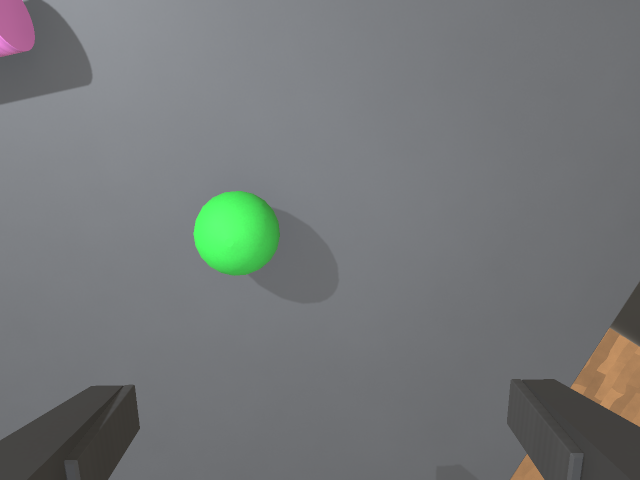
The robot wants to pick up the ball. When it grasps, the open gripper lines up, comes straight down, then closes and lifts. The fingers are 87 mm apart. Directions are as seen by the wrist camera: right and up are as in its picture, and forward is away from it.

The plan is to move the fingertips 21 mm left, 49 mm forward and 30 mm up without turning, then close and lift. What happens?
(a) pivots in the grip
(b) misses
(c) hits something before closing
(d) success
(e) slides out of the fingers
b
